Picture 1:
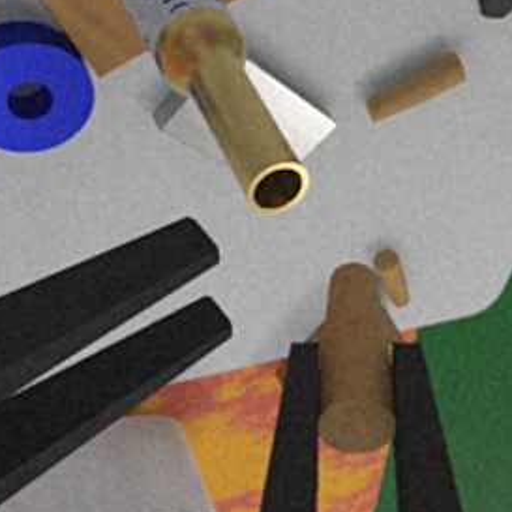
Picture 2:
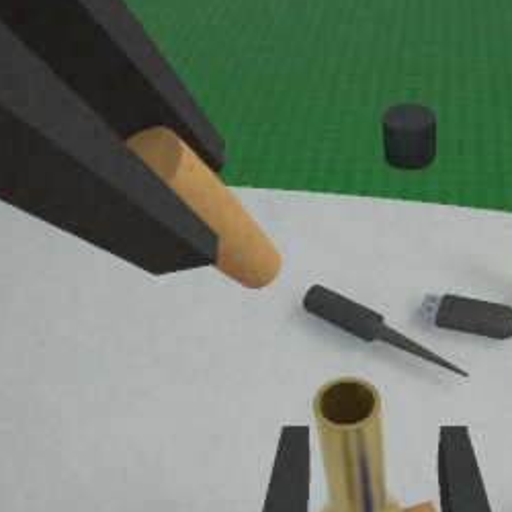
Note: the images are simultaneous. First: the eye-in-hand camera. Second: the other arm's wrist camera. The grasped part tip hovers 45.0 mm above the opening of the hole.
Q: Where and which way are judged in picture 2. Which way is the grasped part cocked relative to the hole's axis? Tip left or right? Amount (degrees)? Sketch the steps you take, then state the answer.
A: Tip at (258, 266)
30 mm back along its center line: (184, 199)
If it were straight, that would be at (233, 141)
The difference has a component of 55.3 px left
At about 5.77 px/mm, that's 55.3 / 5.77 = 9.6 mm
Its back end leans asin(9.6 / 30) = 19° that way, so its tip points right
Answer: right, 19°
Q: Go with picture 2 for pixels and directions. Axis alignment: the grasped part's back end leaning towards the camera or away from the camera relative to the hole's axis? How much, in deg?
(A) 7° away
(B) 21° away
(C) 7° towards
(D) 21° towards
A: D
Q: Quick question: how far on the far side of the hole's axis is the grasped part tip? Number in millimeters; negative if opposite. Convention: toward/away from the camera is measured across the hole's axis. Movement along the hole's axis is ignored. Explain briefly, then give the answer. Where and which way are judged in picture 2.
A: Picture 2: tip at (258, 266), hole at (346, 402)
Picture 1: tip at (353, 281), hole at (278, 189)
Let g be the gap along the axis, d the offset away from picture 2's camera, and s the offset to the right in picture 2
s ≈ -14.2 mm
In picture 2 it looks 29.5 mm out along the axis: 0.63 g + 0.78 d + 0.05 s = 29.5
In picture 1 it looks 4.2 mm across the axis (right is positive): 0.99 d - 0.13 s = 4.2
Solving: g = 45.0 mm, d = 2.4 mm
Answer: 2.4
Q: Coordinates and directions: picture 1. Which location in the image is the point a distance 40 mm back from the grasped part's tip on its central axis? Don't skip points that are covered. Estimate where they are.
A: (356, 416)
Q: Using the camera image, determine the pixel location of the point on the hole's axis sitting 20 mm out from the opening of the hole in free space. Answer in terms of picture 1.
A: (309, 244)
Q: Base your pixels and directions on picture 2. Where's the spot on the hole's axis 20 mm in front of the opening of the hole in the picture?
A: (340, 346)
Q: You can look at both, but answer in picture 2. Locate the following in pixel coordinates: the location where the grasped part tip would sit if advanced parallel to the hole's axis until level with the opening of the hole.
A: (287, 405)
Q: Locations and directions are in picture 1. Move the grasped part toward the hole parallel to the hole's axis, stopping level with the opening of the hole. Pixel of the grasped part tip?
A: (274, 145)
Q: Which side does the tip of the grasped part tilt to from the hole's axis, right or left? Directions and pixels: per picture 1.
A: right
